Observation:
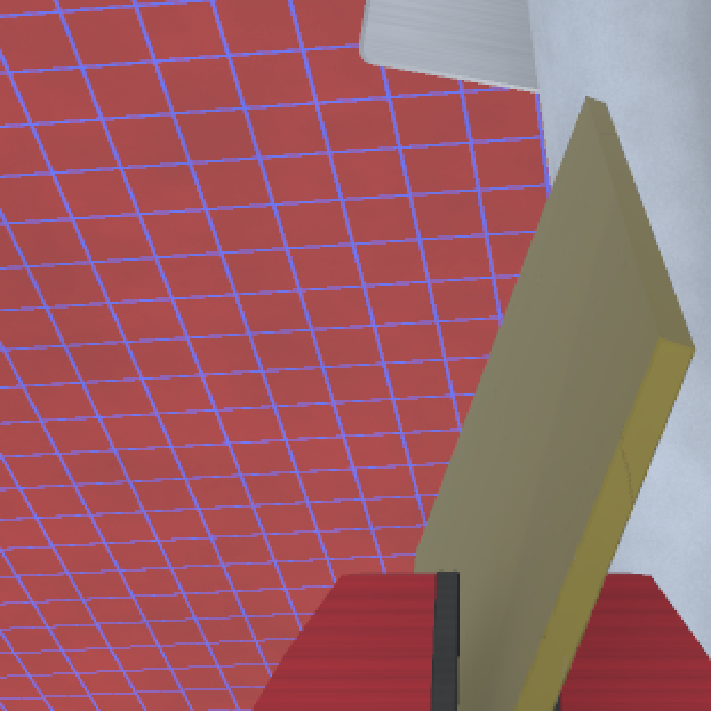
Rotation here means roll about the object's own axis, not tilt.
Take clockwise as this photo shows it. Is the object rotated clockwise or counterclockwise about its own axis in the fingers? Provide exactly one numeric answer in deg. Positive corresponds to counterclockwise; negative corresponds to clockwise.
-20
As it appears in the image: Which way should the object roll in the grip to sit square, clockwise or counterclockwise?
Counterclockwise
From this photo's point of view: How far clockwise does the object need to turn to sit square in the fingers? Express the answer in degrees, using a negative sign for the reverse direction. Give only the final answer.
-20
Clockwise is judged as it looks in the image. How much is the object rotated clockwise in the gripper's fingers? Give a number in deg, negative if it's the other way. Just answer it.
+20
